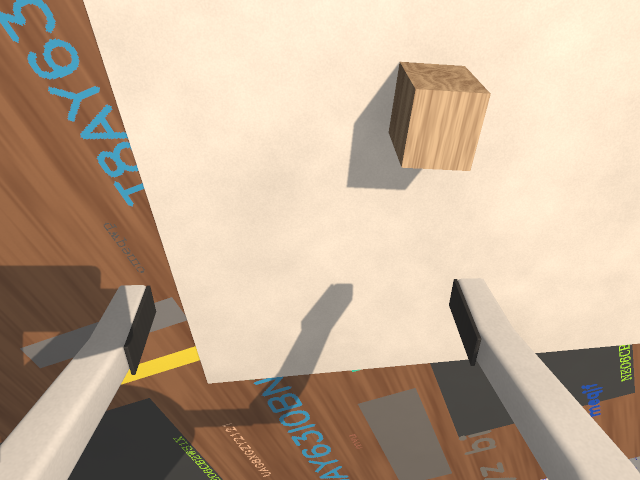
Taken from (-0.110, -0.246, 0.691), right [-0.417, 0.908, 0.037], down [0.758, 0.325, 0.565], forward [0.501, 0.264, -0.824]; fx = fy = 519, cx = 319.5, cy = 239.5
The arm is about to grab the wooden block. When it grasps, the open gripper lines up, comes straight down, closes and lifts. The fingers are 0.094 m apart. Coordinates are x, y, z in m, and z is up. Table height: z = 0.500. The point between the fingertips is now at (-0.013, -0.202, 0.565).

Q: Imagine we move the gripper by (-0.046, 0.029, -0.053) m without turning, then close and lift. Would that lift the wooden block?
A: Yes.
